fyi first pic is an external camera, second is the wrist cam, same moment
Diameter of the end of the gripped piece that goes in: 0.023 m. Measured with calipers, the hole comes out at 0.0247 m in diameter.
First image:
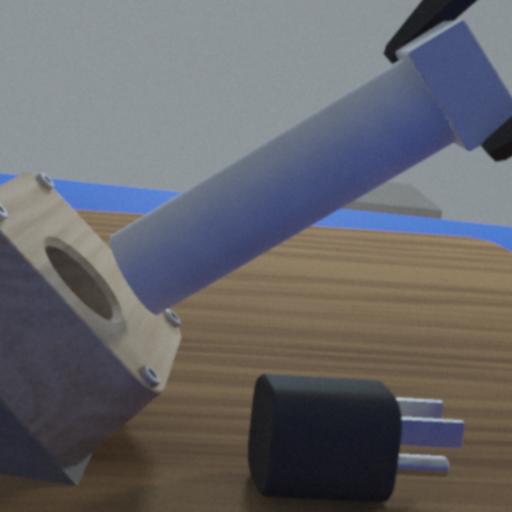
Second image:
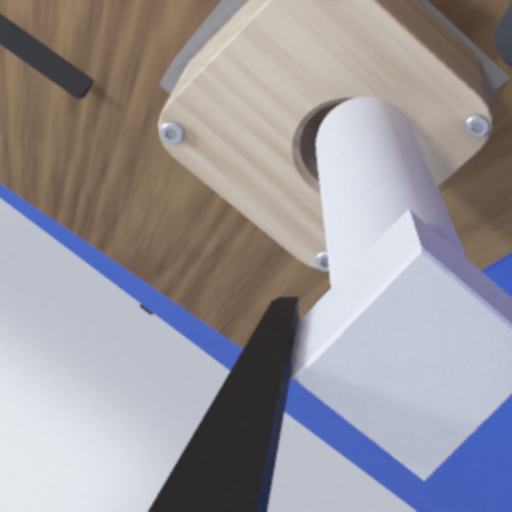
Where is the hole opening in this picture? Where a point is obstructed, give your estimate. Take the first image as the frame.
(83, 278)
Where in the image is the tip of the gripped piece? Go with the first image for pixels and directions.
(135, 274)
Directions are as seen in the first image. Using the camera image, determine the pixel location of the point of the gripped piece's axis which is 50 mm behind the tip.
(309, 171)
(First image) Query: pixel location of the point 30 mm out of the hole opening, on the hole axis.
(170, 198)
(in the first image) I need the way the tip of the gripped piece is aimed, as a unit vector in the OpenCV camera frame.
[-0.83, 0.52, 0.20]
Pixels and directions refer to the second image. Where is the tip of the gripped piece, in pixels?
(366, 145)
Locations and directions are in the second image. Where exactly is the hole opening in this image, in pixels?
(349, 151)
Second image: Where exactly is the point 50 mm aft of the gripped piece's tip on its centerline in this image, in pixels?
(388, 233)
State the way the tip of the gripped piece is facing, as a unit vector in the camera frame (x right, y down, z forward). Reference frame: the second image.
[-0.11, -0.23, 0.97]
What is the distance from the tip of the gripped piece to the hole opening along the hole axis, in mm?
10.1 mm
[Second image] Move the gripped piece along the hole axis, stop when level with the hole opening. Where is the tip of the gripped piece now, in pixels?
(368, 125)
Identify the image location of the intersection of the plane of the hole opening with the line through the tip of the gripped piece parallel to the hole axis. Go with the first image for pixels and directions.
(106, 300)
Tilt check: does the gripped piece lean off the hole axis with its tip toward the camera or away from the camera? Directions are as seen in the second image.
Away
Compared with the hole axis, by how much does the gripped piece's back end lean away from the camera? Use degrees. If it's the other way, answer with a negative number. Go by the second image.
-8.8
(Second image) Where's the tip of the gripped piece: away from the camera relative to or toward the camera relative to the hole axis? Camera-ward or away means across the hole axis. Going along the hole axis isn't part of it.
Toward
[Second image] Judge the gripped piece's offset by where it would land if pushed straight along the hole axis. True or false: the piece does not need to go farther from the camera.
False
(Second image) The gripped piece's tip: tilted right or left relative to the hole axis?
Left
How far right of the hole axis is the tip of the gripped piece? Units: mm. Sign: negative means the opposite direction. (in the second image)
3.6
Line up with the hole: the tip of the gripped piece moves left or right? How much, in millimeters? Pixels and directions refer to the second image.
Left, 3.6 mm
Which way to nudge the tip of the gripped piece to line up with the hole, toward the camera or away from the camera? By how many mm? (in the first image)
Toward, 1.9 mm
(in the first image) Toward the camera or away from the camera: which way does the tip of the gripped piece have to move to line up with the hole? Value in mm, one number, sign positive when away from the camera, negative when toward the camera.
-1.9
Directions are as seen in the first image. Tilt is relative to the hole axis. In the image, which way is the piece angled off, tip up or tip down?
Tip up
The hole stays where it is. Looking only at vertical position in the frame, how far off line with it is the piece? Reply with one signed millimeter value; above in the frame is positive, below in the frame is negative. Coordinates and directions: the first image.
-7.9 mm
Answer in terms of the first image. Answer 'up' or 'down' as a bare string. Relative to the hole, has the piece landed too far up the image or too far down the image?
down
